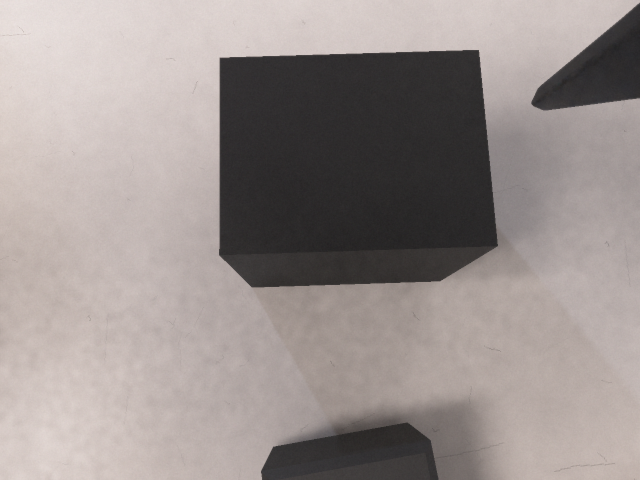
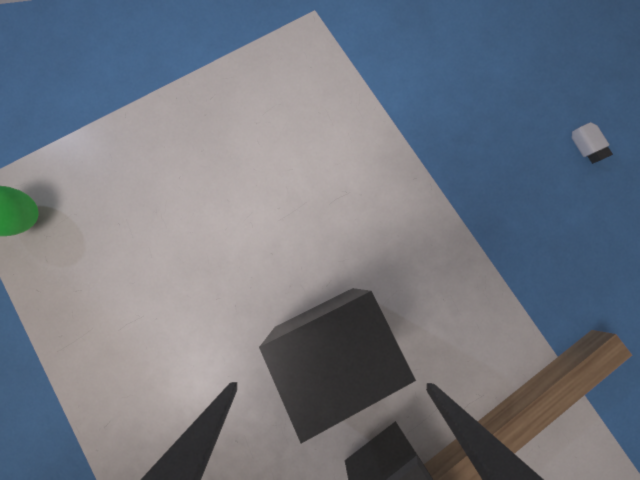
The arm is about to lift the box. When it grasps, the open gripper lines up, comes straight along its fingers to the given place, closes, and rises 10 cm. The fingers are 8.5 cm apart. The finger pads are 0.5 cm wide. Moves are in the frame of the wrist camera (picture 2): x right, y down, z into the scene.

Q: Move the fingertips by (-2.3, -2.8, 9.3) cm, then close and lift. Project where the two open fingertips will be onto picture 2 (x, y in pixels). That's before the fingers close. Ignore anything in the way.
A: (243, 287) and (352, 289)

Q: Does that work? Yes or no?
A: No

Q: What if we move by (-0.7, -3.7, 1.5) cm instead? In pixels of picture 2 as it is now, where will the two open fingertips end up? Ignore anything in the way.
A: (232, 296) and (401, 299)

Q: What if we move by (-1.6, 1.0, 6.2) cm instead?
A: (240, 351) and (367, 352)

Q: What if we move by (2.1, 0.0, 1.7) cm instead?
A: (289, 367) and (454, 369)
